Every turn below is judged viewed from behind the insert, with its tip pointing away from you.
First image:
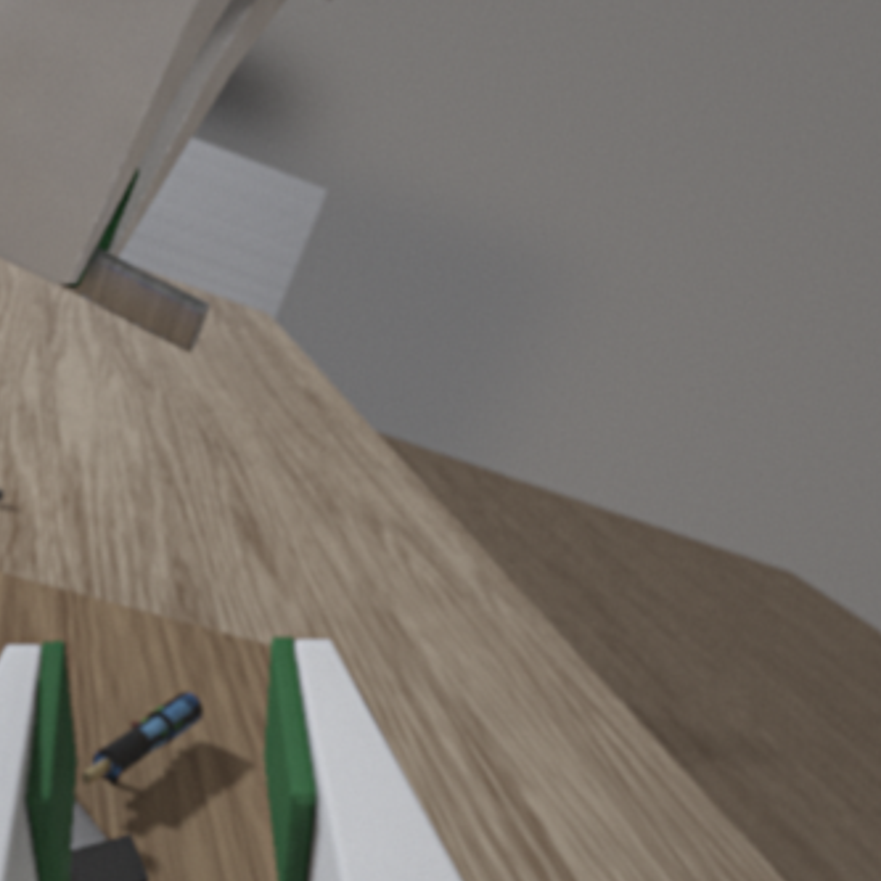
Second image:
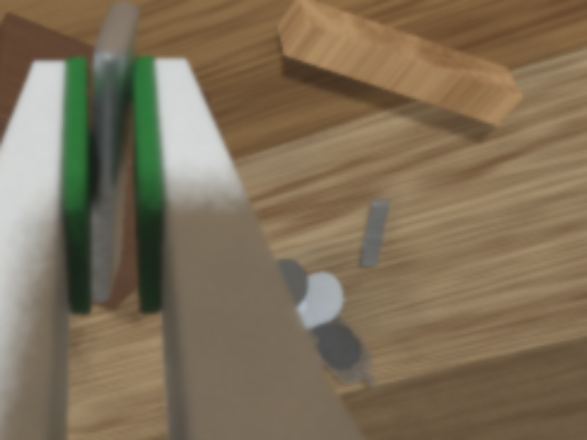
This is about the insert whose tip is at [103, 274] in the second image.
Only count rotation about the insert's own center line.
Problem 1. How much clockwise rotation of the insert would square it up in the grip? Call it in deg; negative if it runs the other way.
-15
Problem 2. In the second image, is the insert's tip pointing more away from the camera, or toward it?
away
